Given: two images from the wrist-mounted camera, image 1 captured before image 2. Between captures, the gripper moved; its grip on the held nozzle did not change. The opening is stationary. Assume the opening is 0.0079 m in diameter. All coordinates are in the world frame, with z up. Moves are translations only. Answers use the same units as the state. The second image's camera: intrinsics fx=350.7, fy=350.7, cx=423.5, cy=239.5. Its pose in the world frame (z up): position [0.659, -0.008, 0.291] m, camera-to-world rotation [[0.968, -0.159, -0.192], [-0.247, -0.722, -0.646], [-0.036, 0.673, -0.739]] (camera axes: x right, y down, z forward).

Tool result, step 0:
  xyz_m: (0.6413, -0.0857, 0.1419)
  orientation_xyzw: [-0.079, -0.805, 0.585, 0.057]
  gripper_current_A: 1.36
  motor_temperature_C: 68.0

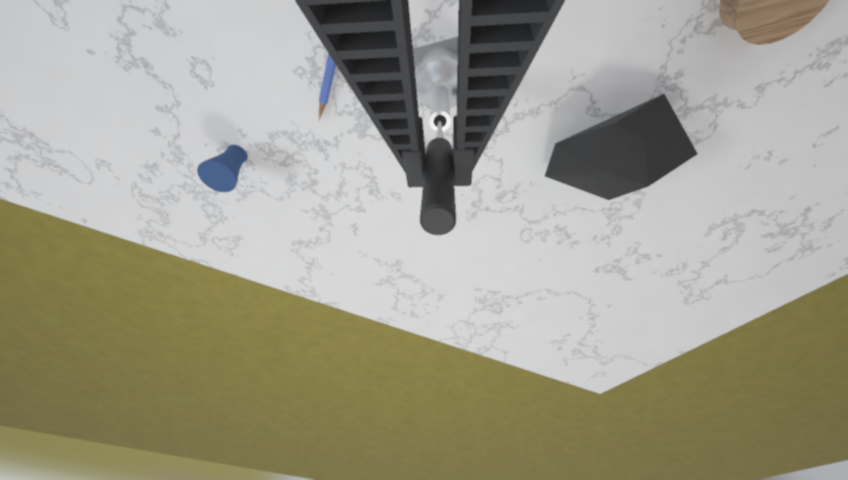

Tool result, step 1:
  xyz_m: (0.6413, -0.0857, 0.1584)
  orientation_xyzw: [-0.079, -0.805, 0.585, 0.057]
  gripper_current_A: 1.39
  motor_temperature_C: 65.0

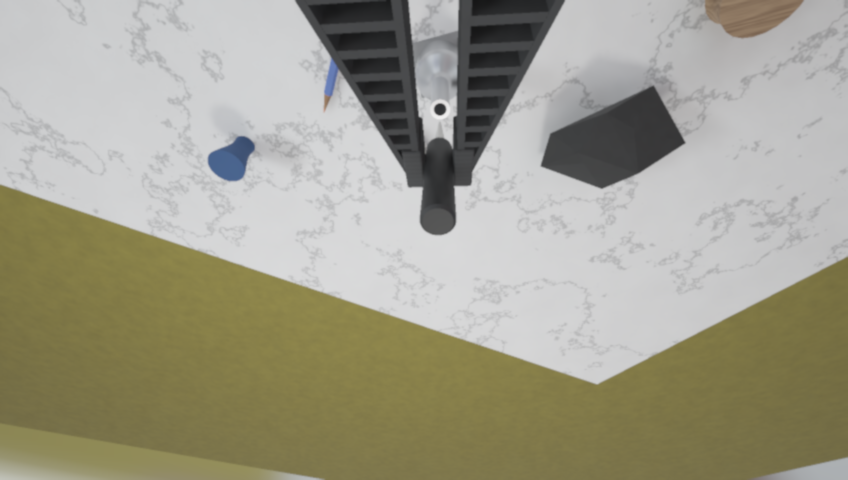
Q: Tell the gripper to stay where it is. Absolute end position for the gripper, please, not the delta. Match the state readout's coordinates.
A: (0.6413, -0.0857, 0.1584)
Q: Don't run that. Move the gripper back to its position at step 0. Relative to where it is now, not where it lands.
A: (0.0000, 0.0000, -0.0165)
